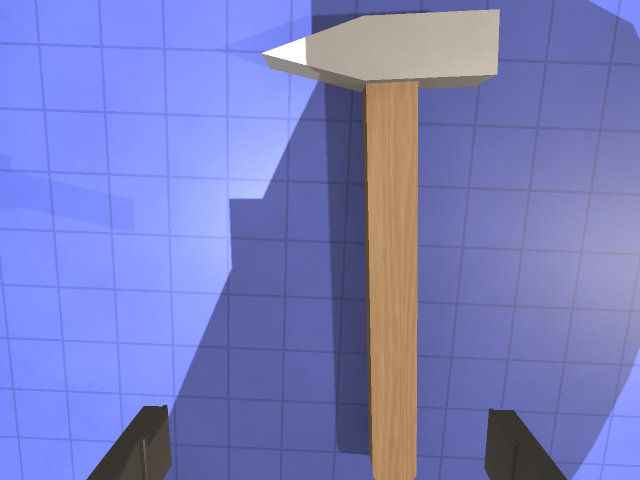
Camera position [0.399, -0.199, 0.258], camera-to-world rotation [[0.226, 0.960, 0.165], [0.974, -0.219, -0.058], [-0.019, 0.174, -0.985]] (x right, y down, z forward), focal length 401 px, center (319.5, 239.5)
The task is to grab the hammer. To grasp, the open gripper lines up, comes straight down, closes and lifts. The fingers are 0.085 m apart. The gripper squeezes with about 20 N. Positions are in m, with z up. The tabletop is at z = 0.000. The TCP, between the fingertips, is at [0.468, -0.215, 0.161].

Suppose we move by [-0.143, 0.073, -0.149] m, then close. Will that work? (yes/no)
no

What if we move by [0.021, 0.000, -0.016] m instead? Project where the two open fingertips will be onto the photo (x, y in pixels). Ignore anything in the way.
[208, 459] and [476, 463]

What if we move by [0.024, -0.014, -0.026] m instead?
[179, 453] and [425, 456]

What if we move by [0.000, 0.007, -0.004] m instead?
[199, 419] and [505, 423]

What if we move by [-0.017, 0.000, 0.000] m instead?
[151, 376] and [475, 379]

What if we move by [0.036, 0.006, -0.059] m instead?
[260, 416] and [459, 418]

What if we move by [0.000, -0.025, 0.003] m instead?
[75, 459] and [394, 464]
